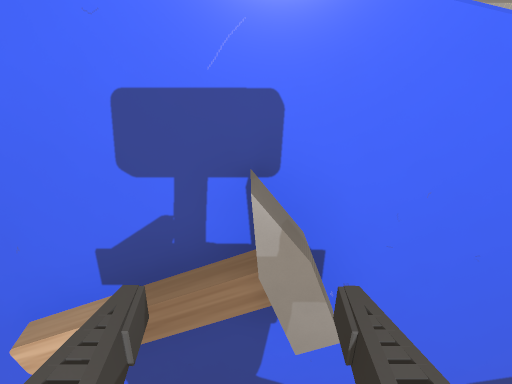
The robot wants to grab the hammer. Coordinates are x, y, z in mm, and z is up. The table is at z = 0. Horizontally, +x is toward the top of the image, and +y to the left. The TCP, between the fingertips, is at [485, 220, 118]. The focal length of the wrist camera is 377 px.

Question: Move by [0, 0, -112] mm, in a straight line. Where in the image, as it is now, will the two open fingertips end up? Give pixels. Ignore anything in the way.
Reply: [196, 155] and [293, 156]

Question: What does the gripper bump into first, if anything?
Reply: Nothing
